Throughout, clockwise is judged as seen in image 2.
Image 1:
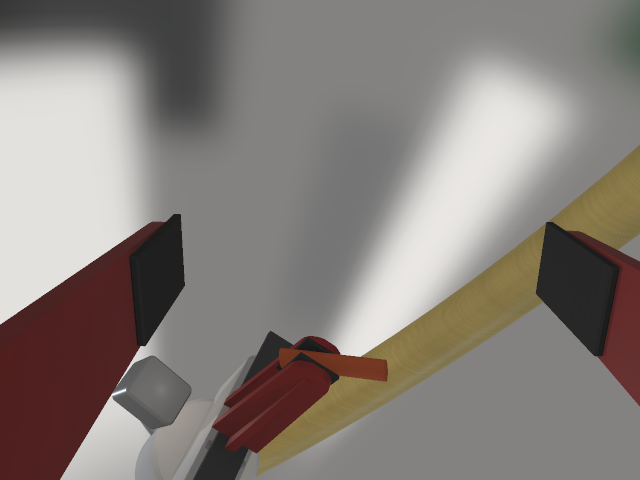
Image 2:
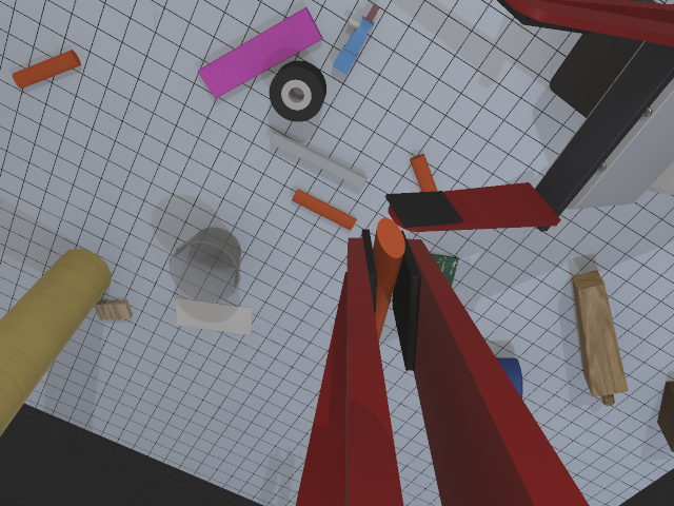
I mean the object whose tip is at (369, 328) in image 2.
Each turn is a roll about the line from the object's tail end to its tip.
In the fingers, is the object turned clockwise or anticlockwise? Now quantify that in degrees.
15.6° anticlockwise
